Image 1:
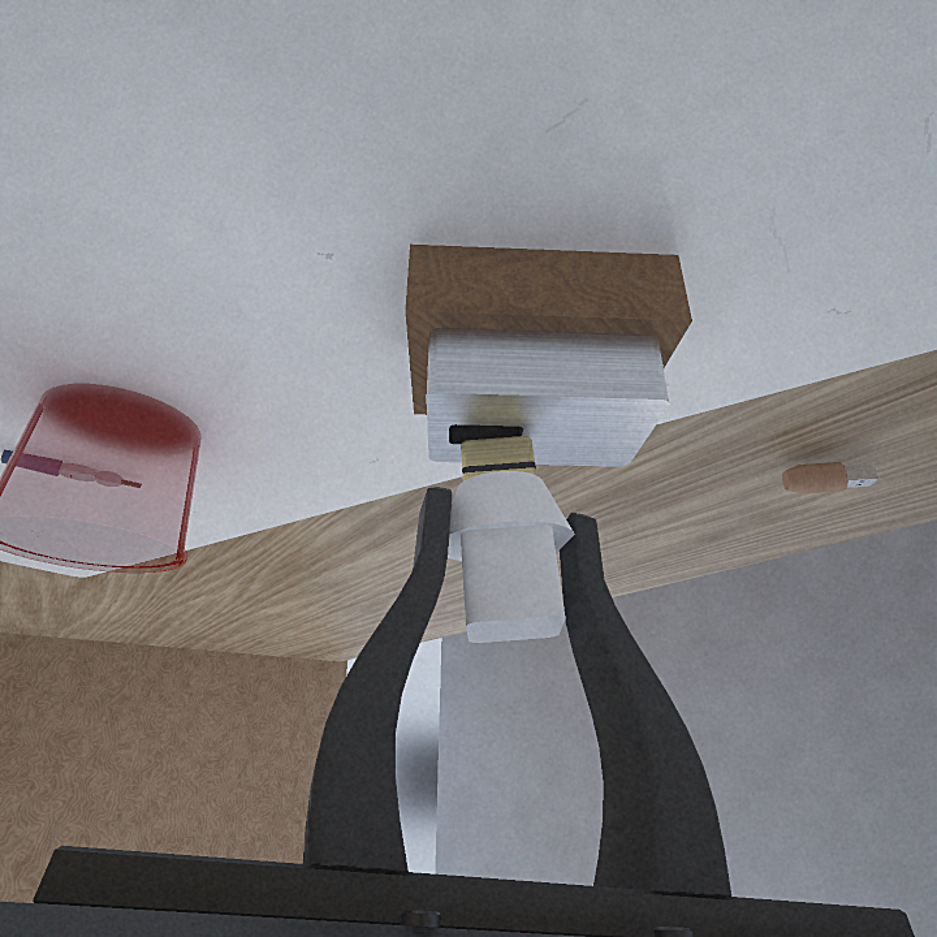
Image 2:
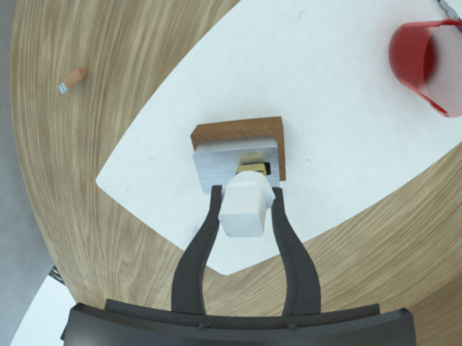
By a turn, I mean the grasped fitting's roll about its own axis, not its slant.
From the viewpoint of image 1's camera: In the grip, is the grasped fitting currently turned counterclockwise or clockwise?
counterclockwise

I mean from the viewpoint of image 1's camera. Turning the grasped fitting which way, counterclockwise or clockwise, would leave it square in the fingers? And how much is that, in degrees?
16.3° clockwise

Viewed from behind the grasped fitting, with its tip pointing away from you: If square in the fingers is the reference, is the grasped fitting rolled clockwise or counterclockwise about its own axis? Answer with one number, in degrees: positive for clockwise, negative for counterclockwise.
-16.3

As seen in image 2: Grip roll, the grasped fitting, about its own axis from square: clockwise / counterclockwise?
counterclockwise

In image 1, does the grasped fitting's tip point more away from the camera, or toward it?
away
